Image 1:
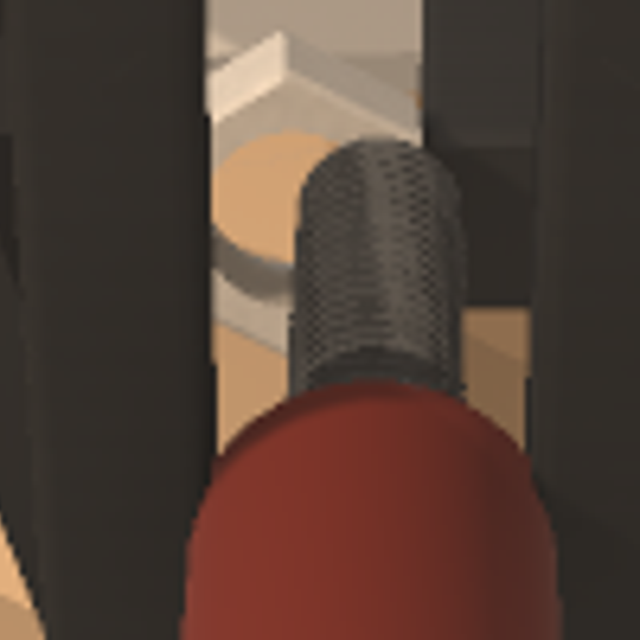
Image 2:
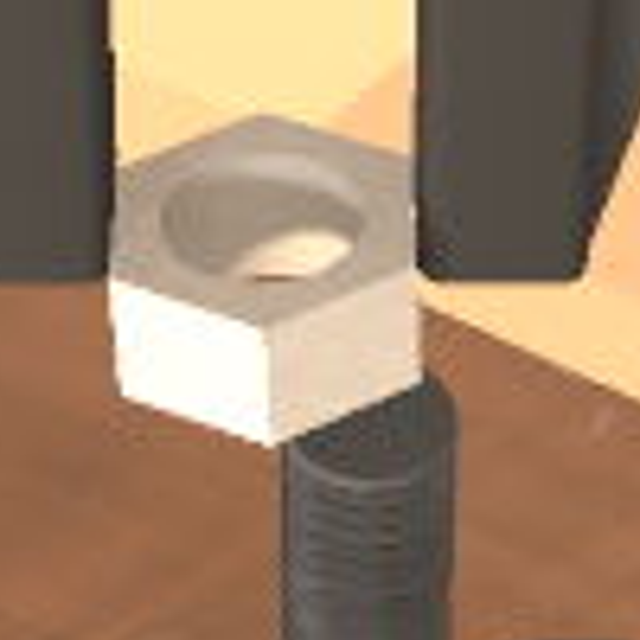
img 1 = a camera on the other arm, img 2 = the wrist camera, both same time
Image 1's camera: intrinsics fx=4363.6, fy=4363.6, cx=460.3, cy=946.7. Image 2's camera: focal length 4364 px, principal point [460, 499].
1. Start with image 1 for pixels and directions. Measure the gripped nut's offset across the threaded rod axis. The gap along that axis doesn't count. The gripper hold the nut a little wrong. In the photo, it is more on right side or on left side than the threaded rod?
Left side

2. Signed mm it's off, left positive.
3.1 mm

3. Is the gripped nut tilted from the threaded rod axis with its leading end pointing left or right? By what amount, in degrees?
2.5° right

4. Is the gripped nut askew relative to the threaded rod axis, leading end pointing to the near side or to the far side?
Near side

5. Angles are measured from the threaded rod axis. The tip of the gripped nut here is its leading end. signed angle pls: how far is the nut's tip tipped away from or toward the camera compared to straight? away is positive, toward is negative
-8.0°

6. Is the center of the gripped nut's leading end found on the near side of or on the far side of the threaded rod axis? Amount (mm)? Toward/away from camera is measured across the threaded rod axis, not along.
1.6 mm to the far side

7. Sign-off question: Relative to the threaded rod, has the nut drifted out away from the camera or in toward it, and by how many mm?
Out away from the camera, 1.6 mm
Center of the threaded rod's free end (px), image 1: [378, 209]
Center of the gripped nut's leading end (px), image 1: [291, 220]
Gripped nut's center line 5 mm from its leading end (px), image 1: [288, 177]
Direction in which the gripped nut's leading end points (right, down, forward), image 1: [0.06, 0.47, -0.88]
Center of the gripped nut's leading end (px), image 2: [271, 339]
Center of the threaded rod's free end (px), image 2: [370, 416]
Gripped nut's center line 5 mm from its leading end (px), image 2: [262, 219]
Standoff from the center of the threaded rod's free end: 2.2 mm
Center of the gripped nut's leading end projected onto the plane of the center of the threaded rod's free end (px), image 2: [271, 383]
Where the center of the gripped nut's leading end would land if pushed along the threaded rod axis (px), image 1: [290, 248]
